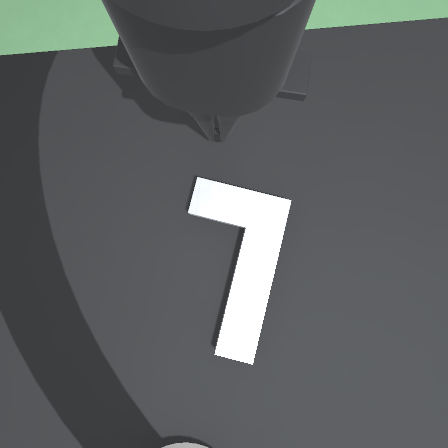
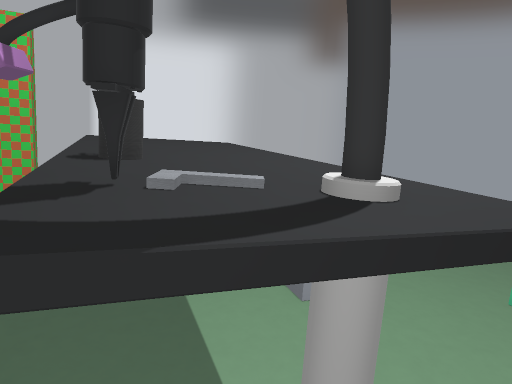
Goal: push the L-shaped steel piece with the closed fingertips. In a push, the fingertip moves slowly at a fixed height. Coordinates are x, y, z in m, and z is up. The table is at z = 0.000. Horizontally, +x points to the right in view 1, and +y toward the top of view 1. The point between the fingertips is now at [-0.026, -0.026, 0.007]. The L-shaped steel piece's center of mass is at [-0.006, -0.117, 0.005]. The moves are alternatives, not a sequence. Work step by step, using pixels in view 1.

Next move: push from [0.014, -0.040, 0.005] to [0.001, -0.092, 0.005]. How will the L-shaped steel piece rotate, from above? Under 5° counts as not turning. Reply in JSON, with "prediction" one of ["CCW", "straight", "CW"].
Center of mass: [244, 255]
Path: [268, 156] to [252, 222]
The line of the push goes through the center of mass.
That leaves almost no lever to turn it.
Answer: {"prediction": "straight"}

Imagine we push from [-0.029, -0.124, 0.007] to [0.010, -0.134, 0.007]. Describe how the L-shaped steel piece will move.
Center of mass: [244, 255]
Path: [213, 264] to [265, 278]
Looking along the push, its line passes 0.013 m right of the center of mass.
Pushing on the right turns it counterclockwise.
Answer: It slides, and turns counterclockwise by about 25° (seen from above).

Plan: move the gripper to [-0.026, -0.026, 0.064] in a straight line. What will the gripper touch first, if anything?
Path of the gripper's tip: [217, 139] to [215, 99]
Height above the table: 0.007 m to 0.064 m
Nothing is in the way.
Answer: Nothing

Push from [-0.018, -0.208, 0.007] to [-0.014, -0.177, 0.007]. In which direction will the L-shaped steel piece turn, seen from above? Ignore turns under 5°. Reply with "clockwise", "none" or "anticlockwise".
Center of mass: [244, 255]
Path: [228, 379] to [233, 337]
Looking along the push, its line passes 0.001 m left of the center of mass.
That leaves almost no lever to turn it.
Answer: none

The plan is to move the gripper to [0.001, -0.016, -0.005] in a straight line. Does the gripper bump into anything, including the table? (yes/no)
Path of the gripper's tip: [217, 139] to [251, 133]
Height above the table: 0.007 m to -0.005 m
After 0.019 m, a finger hits the table at [239, 138].
Answer: yes

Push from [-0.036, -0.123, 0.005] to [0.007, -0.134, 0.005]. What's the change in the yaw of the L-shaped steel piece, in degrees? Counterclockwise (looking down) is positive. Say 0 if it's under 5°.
Center of mass: [244, 255]
Path: [205, 262] to [261, 277]
Looking along the push, its line passes 0.013 m right of the center of mass.
Pushing on the right turns it counterclockwise.
Answer: 21

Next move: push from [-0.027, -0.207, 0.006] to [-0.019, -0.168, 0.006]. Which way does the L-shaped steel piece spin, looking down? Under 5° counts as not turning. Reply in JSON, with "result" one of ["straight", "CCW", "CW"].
Center of mass: [244, 255]
Path: [216, 378] to [227, 323]
Looking along the push, its line passes 0.003 m left of the center of mass.
That leaves almost no lever to turn it.
Answer: {"result": "straight"}

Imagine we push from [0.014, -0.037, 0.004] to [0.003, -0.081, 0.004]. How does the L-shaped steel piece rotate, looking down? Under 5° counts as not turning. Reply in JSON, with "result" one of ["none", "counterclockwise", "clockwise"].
Center of mass: [244, 255]
Path: [268, 153] to [254, 208]
Looking along the push, its line passes 0.001 m right of the center of mass.
That leaves almost no lever to turn it.
Answer: {"result": "none"}
